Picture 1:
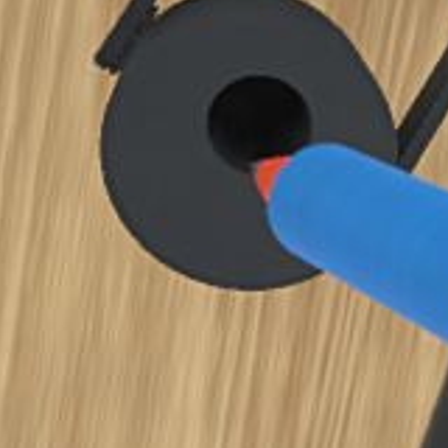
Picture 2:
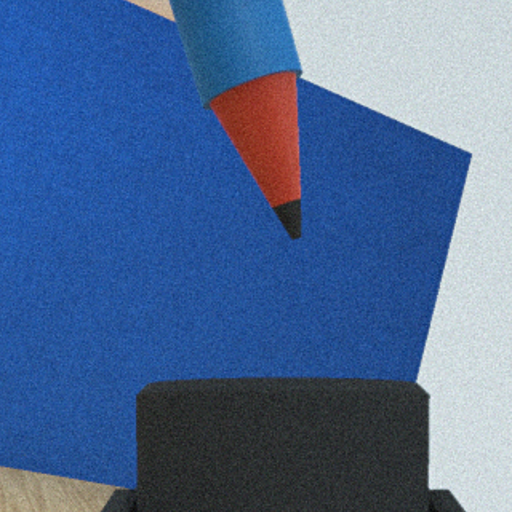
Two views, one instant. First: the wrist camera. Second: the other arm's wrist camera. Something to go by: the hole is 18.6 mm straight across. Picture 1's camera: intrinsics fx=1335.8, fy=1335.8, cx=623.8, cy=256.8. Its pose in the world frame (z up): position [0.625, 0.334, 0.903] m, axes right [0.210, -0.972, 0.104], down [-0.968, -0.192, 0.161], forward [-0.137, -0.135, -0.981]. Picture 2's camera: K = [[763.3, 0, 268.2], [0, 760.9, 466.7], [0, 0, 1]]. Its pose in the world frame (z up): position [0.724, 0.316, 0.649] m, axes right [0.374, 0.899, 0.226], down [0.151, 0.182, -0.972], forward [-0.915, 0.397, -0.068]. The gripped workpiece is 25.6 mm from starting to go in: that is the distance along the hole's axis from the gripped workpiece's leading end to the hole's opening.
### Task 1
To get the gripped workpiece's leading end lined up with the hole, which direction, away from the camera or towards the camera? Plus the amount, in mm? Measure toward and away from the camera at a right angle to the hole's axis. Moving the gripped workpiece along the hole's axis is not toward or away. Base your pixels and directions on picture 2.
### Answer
Towards, 2.2 mm
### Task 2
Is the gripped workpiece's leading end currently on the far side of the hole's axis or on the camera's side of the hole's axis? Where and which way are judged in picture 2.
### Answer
Far side
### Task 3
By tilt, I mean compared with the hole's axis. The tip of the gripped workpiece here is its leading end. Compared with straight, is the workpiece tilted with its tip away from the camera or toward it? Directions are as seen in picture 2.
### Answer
It's tilted with its tip away from the camera.
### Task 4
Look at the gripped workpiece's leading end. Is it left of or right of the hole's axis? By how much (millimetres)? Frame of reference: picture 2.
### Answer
Right, 0.3 mm
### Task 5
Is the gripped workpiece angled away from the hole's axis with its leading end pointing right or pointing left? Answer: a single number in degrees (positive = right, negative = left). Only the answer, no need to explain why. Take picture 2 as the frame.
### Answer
17.4
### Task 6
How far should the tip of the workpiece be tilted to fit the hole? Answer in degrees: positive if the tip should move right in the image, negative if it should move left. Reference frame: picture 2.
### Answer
-17.4°
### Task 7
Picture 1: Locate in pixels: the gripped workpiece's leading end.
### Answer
(255, 167)
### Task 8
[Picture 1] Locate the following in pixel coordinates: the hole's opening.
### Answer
(259, 125)
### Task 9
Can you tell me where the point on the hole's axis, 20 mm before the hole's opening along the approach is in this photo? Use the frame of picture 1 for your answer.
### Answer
(263, 150)
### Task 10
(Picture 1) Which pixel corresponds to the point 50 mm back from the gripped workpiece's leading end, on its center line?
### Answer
(405, 242)
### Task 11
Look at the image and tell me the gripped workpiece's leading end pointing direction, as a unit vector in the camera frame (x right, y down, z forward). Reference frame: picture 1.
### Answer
[-0.61, -0.25, 0.75]
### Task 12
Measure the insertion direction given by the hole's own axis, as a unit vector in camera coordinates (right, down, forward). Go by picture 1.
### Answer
[-0.28, -0.29, 0.91]
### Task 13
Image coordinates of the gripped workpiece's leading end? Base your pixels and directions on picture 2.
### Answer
(297, 238)
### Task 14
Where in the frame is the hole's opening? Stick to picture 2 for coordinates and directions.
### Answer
(295, 383)
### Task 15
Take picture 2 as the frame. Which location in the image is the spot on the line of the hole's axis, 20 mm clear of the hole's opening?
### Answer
(295, 268)
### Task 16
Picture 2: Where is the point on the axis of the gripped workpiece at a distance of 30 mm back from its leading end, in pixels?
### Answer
(243, 59)
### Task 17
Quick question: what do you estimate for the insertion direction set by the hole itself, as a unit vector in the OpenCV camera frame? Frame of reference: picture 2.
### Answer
[0.00, 1.00, 0.06]
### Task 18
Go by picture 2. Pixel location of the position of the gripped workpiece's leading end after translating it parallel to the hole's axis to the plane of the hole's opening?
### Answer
(296, 384)
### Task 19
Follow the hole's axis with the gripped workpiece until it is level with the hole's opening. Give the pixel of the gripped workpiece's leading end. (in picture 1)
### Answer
(251, 135)
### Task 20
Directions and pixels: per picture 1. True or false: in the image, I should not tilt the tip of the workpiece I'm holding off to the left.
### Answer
True
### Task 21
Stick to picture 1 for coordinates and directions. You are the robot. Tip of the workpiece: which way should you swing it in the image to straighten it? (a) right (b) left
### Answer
a
